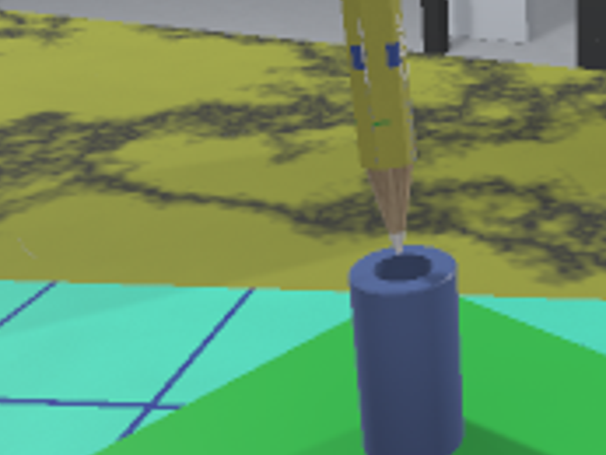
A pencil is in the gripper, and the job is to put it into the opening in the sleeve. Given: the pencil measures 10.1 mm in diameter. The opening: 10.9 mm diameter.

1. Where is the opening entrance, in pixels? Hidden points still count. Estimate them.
(403, 267)
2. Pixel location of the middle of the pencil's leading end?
(399, 253)
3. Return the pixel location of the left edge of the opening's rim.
(372, 270)
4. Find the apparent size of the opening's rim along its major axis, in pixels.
61 px
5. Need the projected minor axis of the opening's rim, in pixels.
27 px
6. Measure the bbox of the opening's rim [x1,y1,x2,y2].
[372, 254, 433, 281]
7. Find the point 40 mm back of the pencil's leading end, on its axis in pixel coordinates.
(375, 37)
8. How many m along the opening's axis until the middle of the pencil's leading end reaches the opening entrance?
0.003 m
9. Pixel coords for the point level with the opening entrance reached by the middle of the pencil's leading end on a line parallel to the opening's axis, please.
(399, 267)
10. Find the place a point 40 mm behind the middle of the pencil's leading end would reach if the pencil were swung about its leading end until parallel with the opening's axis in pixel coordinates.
(385, 41)
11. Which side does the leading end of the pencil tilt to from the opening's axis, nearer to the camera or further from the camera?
Nearer
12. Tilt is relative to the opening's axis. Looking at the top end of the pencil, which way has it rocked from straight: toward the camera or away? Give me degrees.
Away from the camera, 6°
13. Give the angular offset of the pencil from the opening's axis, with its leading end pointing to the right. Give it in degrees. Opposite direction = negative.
+2
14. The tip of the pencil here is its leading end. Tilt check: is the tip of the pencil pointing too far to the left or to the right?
right
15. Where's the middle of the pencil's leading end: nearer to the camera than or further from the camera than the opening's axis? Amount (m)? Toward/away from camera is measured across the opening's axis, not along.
0.000 m
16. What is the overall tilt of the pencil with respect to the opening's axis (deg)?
7°
